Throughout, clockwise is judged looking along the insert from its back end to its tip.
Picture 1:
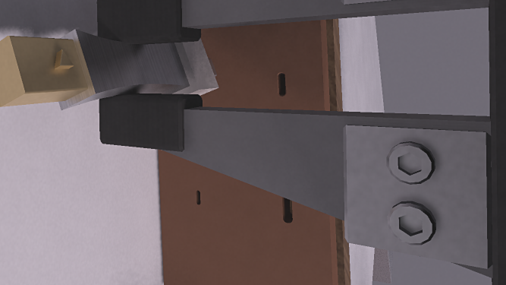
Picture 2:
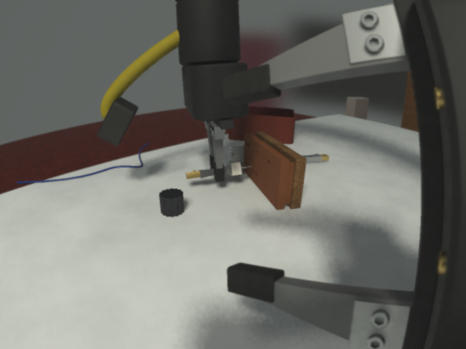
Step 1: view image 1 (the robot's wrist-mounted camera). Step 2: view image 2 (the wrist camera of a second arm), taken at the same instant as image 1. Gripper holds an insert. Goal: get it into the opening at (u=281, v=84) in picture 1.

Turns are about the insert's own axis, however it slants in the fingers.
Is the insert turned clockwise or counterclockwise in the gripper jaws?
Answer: Counterclockwise
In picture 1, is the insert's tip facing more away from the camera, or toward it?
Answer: Away
